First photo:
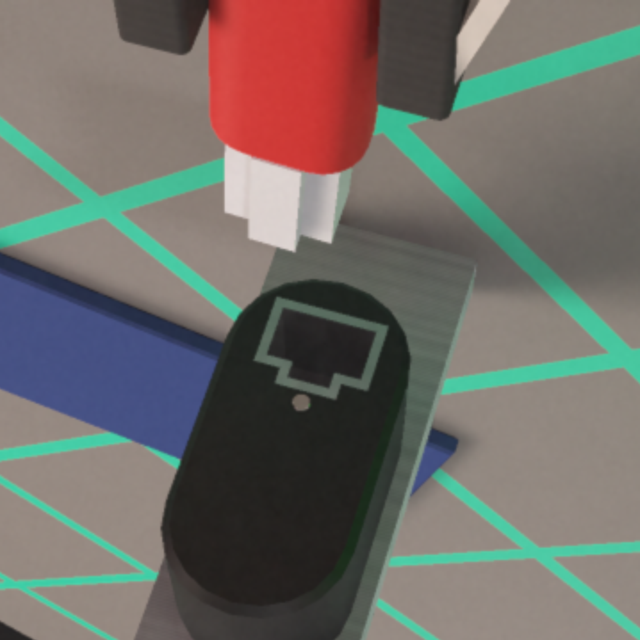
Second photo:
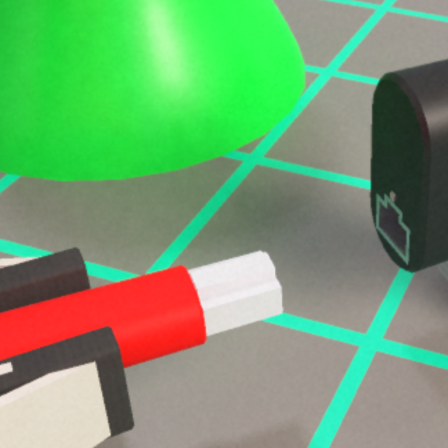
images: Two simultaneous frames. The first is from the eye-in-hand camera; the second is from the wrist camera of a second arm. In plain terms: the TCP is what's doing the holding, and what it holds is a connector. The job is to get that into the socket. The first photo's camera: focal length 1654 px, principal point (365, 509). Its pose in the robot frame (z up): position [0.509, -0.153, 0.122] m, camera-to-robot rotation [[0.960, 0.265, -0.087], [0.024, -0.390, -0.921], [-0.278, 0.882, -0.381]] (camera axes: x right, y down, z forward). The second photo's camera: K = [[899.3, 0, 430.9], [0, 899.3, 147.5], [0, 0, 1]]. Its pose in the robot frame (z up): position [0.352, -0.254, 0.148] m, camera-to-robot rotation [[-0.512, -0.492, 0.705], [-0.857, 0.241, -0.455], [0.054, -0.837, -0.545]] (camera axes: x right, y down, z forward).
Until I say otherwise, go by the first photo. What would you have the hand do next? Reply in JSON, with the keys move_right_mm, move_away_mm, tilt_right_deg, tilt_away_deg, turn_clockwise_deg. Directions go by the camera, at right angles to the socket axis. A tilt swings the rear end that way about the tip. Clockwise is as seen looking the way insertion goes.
{"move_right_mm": 3.6, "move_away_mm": -1.2, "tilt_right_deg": -3, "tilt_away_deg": 1, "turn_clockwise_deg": 0}
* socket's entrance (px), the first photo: (321, 343)
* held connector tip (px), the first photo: (287, 203)
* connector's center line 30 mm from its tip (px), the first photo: (300, 18)
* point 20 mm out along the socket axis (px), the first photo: (321, 255)
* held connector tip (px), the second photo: (272, 281)
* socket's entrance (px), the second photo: (392, 228)
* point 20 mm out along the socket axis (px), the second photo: (305, 256)
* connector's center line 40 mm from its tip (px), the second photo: (53, 343)
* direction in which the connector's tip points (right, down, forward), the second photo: [0.89, -0.21, 0.41]
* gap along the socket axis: 28.6 mm
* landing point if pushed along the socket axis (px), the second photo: (401, 238)
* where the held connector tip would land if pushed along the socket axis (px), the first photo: (291, 335)
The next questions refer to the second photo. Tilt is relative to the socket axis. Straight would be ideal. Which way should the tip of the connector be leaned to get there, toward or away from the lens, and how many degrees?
Away from the lens, 3°
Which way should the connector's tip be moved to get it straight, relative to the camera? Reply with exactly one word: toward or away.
away
